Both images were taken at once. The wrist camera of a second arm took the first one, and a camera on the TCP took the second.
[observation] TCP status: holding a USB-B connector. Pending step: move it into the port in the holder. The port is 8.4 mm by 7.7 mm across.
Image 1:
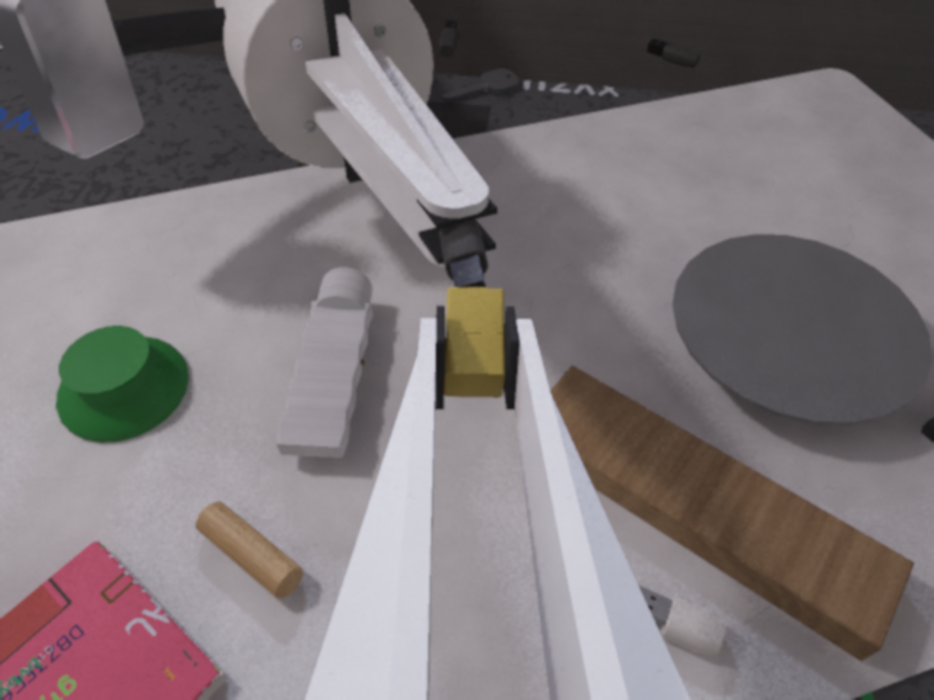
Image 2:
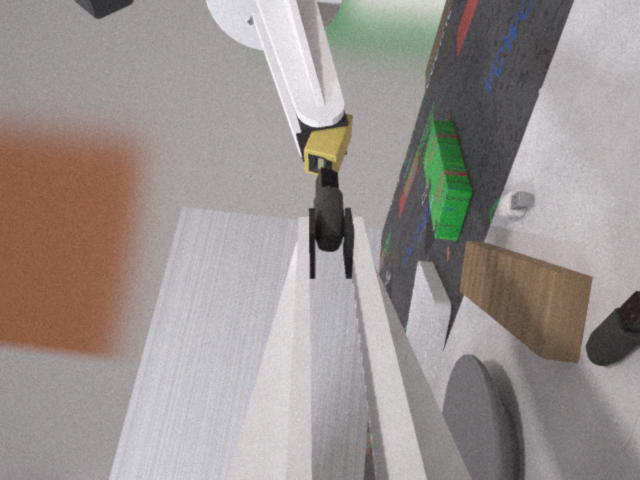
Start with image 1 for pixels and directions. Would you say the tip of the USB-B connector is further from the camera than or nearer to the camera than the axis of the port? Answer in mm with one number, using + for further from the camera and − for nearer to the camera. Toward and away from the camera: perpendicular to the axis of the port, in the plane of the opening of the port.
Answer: 4.3
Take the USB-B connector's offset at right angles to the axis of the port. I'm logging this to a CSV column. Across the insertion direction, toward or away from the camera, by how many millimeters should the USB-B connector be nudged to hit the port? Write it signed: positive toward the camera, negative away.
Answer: 4.3
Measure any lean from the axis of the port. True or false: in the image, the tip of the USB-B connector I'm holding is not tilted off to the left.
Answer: True
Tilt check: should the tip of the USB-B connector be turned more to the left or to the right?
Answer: left
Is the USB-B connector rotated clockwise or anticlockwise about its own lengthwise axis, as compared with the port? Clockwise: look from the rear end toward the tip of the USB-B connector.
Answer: Clockwise
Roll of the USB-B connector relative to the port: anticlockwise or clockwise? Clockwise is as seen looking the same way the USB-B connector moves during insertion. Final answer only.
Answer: Clockwise
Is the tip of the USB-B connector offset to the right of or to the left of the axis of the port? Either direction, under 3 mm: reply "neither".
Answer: neither
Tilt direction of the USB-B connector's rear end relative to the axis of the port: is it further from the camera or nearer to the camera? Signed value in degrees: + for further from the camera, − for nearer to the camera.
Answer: 18
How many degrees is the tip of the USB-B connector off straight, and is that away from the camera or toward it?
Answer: 18°, toward the camera
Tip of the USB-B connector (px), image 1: (472, 294)
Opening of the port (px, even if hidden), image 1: (474, 301)
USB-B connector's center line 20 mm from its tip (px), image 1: (463, 250)
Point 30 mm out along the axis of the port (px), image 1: (475, 209)
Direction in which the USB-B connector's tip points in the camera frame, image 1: [0.13, 0.69, -0.71]
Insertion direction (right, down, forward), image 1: [-0.01, 0.88, -0.47]
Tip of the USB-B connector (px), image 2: (327, 175)
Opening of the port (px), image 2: (320, 165)
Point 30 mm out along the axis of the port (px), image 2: (296, 224)
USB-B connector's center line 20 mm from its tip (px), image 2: (328, 213)
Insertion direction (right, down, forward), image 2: [0.30, -0.81, 0.51]
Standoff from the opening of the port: 4.7 mm
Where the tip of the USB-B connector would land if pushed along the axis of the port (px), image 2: (330, 166)
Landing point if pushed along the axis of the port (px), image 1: (472, 310)
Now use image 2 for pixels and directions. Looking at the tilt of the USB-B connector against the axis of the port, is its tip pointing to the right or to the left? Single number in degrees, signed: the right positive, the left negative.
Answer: -16
